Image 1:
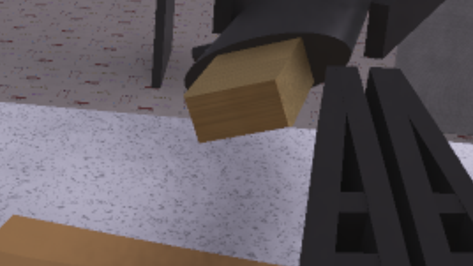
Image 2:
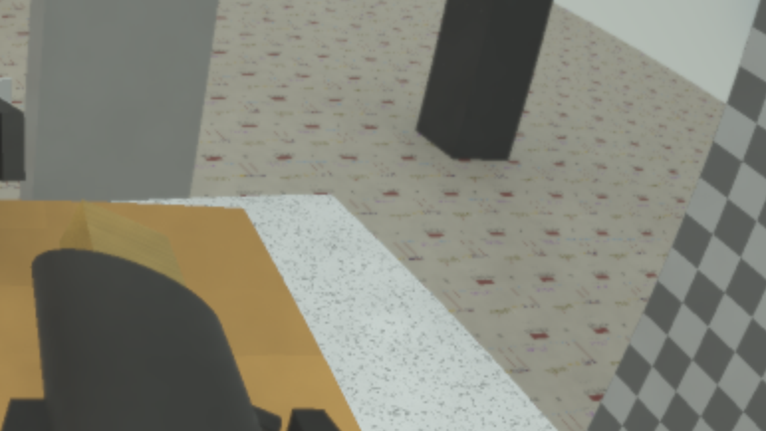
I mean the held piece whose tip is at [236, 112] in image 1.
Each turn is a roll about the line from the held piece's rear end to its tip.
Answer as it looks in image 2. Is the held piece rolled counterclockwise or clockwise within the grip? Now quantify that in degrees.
21° clockwise
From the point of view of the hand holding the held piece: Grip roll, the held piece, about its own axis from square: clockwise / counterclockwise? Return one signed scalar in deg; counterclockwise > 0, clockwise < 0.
-21
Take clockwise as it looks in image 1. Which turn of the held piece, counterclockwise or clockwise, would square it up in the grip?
Clockwise
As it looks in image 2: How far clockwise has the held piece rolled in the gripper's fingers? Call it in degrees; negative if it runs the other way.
21
